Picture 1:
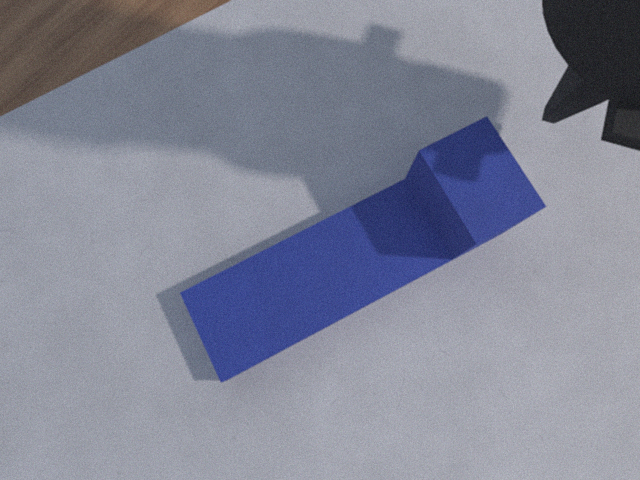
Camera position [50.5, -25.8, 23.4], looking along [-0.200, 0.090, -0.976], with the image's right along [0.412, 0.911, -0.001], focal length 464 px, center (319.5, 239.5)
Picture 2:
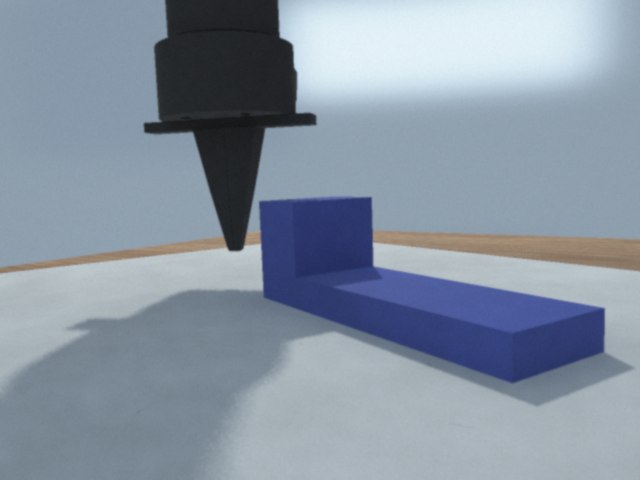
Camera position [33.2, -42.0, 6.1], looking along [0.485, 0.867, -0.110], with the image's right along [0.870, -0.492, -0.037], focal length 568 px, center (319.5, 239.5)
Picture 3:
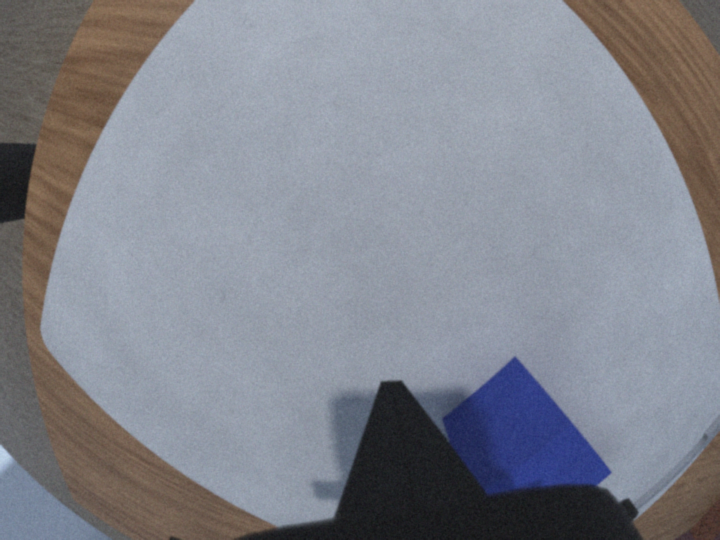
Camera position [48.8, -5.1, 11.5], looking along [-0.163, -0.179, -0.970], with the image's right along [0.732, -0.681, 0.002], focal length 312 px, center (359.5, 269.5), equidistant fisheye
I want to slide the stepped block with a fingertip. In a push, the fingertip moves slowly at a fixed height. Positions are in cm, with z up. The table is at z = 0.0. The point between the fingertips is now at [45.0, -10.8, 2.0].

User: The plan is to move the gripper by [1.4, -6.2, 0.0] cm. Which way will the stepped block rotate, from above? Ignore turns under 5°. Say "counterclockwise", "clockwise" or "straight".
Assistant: straight

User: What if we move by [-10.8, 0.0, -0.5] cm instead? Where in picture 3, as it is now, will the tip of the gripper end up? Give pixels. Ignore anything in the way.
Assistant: [233, 480]
